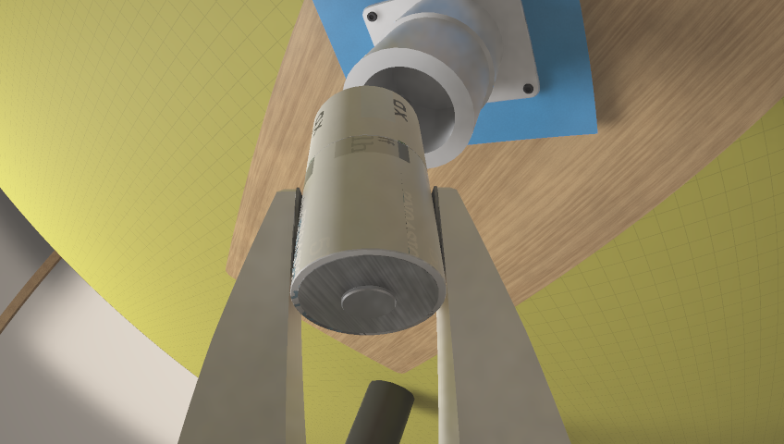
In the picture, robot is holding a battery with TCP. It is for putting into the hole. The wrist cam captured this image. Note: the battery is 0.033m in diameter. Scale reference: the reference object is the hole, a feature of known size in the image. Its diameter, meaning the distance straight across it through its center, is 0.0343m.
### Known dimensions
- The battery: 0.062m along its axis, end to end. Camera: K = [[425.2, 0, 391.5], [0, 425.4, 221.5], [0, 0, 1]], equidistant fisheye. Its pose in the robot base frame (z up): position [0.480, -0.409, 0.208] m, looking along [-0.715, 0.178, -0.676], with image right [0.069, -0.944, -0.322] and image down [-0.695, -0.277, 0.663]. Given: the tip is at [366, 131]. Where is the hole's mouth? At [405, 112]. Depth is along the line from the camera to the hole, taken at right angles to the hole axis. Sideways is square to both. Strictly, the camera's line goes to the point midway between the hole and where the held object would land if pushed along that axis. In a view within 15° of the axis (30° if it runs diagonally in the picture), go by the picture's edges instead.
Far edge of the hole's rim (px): [383, 144]
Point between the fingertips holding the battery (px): [366, 194]
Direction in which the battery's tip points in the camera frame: [-0.05, -0.73, 0.68]
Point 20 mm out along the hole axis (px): [386, 143]
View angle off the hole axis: 34 degrees
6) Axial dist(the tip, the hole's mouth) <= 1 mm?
No
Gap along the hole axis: 18.0 mm
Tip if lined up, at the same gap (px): [388, 140]
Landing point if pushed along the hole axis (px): [385, 105]
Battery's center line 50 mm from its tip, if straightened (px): [287, 244]
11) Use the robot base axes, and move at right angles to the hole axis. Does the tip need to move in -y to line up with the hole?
Yes
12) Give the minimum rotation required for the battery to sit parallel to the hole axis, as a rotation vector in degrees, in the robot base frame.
[-22, 1, 0]
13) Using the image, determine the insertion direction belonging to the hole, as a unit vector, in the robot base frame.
[0.00, 0.00, -1.00]
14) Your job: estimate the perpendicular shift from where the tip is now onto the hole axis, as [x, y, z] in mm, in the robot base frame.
[-1.2, -7.4, 0.0]
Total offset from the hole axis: 7.5 mm
